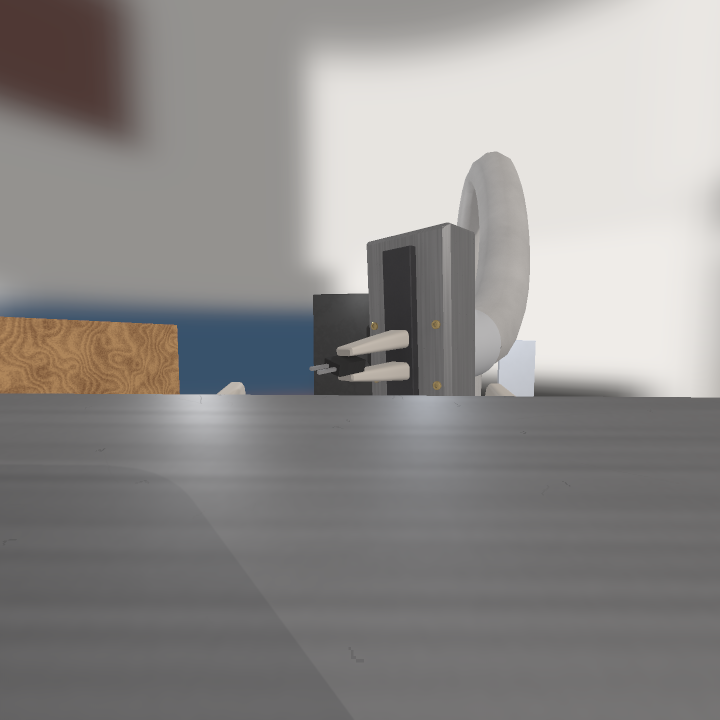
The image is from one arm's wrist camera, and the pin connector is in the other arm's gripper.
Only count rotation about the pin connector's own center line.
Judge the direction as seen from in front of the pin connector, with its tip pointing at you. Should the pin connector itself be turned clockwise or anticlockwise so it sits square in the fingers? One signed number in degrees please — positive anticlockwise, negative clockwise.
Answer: 15
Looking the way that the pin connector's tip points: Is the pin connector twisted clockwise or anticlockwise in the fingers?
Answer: anticlockwise
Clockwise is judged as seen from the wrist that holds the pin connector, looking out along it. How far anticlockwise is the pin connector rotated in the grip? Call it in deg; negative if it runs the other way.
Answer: 15
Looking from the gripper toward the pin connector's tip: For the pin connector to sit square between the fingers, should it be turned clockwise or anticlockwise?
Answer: clockwise
